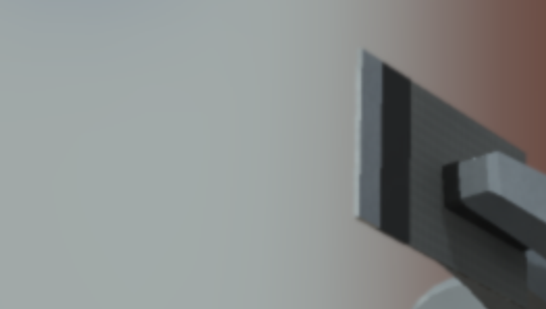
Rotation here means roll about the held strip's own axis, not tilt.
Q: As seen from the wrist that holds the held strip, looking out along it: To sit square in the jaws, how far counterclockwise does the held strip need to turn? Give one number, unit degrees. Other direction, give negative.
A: -5

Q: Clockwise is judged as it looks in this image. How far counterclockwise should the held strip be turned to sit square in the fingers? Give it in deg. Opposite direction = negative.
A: 5
